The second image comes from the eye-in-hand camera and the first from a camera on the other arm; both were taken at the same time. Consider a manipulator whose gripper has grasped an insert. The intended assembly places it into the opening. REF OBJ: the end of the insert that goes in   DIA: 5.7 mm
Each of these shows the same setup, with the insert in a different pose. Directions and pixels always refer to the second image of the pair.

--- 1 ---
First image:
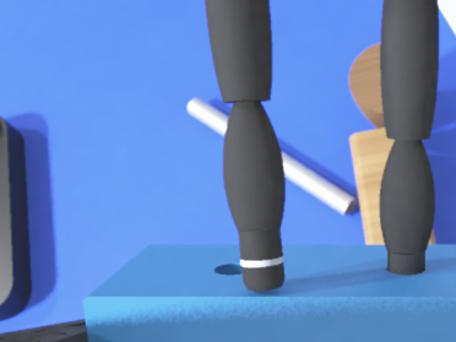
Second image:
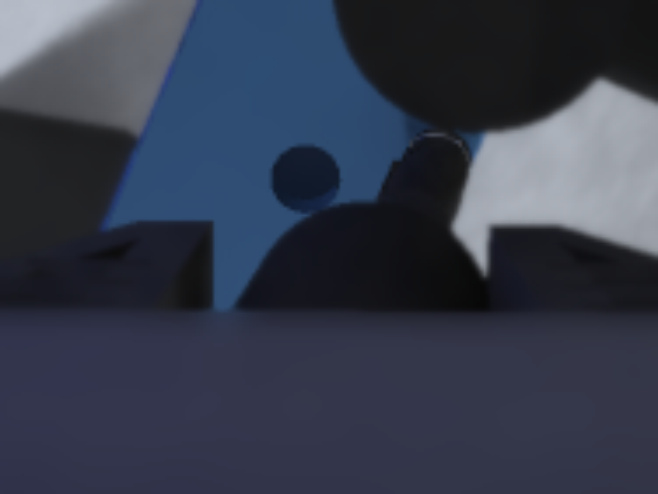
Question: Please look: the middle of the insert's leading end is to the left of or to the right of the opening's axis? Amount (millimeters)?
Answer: Right, 11.3 mm
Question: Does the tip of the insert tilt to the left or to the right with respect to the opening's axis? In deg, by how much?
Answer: Right, 8°
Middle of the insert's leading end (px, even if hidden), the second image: (439, 158)
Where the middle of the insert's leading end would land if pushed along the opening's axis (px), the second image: (439, 157)
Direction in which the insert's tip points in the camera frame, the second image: [0.10, -0.22, 0.97]

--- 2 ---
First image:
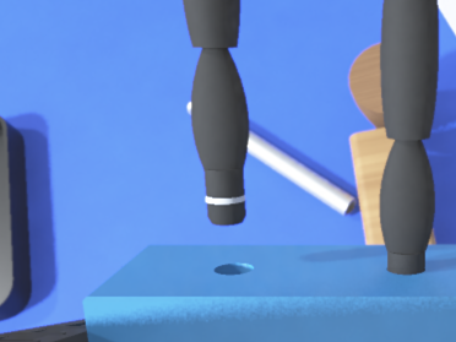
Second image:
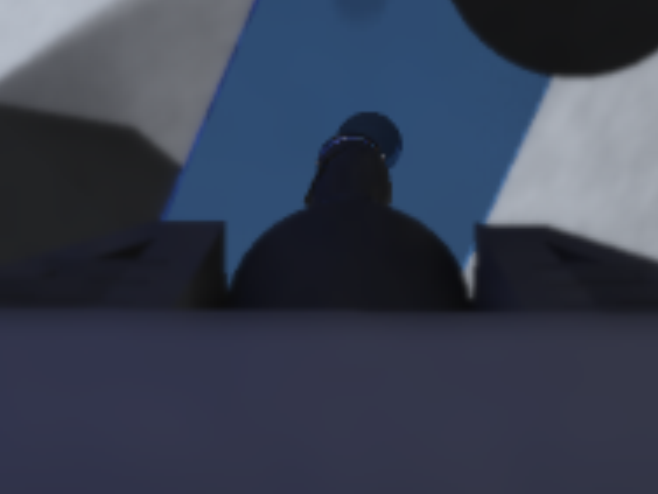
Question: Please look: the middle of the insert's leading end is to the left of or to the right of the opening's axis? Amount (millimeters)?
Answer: Left, 1.5 mm
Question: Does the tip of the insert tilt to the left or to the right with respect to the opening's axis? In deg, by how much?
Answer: 0°
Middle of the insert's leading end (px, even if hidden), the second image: (351, 162)
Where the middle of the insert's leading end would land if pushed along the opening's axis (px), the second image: (351, 146)
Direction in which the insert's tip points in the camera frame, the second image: [-0.04, -0.21, 0.98]

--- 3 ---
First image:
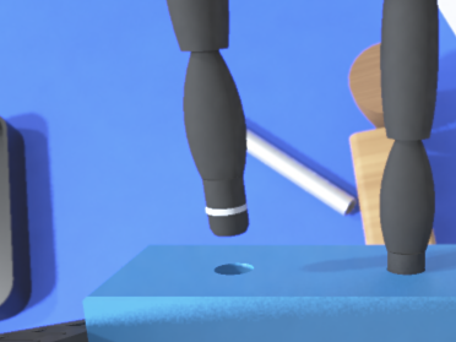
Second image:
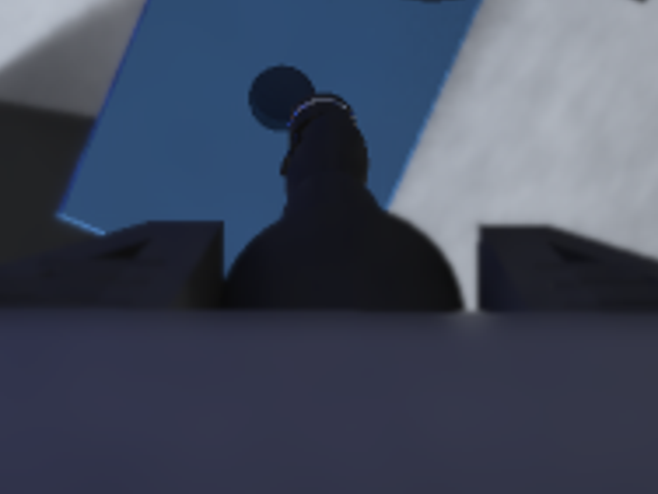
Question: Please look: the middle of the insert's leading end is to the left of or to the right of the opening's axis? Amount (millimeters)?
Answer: Right, 3.5 mm
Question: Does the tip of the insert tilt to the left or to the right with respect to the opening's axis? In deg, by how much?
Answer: Left, 2°
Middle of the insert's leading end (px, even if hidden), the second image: (321, 122)
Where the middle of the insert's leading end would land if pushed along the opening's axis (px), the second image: (323, 108)
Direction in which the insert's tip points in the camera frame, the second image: [-0.08, -0.28, 0.96]

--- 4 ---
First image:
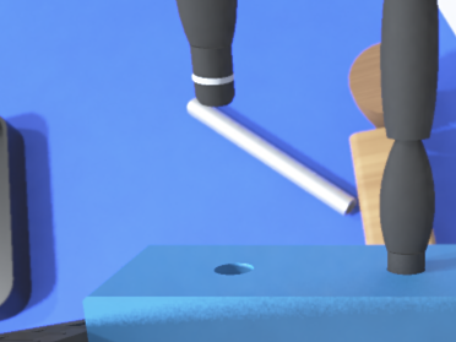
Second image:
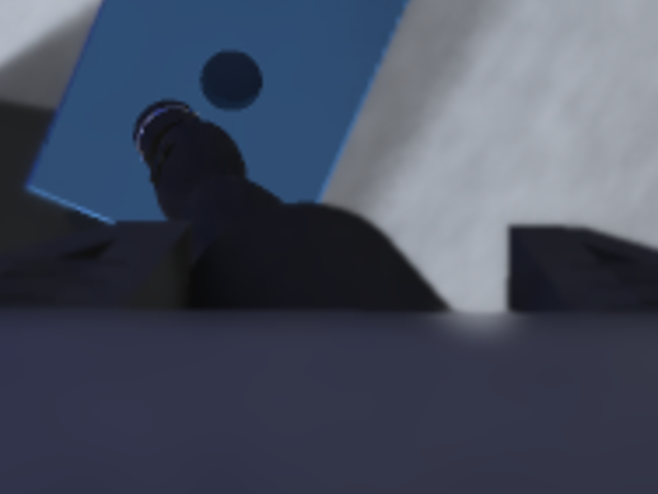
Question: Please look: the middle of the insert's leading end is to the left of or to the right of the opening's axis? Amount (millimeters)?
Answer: Left, 3.8 mm
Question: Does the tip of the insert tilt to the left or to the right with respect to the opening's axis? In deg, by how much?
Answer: Left, 15°
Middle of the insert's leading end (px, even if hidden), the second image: (166, 130)
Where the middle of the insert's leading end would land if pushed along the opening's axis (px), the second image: (191, 82)
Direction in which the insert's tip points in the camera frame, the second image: [-0.30, -0.27, 0.92]

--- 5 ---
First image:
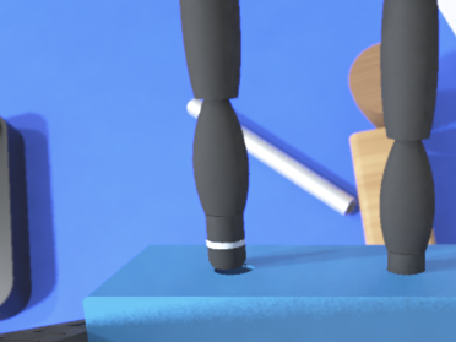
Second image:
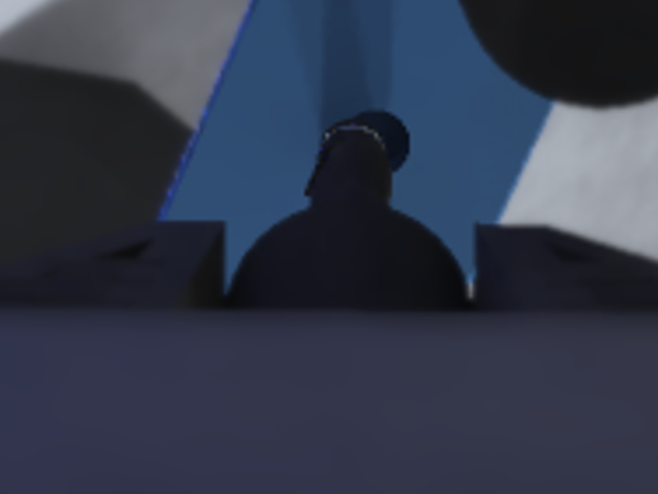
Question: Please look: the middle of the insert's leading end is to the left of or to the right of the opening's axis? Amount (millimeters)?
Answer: Left, 2.0 mm
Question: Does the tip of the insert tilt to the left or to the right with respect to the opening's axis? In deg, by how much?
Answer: 0°
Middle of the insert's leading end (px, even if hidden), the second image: (352, 150)
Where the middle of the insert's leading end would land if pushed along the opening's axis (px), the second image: (352, 149)
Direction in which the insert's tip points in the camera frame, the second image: [-0.03, -0.23, 0.97]

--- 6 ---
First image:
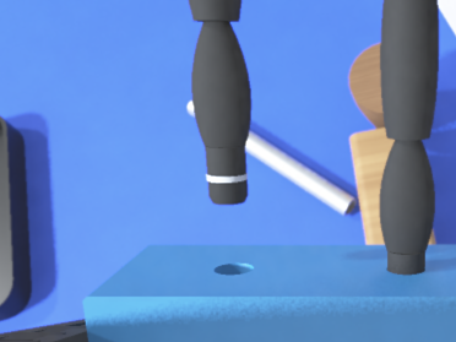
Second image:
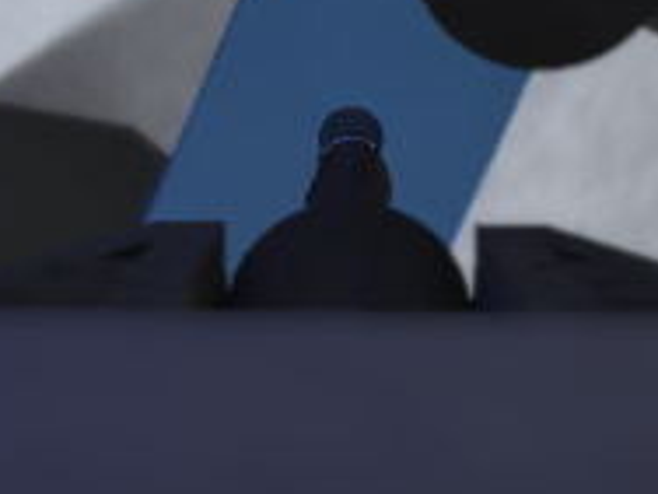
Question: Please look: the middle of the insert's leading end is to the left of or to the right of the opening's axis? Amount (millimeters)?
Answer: 0.0 mm
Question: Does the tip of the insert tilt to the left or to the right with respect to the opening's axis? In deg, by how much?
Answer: 0°
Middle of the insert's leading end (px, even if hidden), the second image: (351, 162)
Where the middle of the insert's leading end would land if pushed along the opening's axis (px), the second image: (351, 139)
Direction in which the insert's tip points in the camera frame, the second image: [-0.04, -0.21, 0.98]
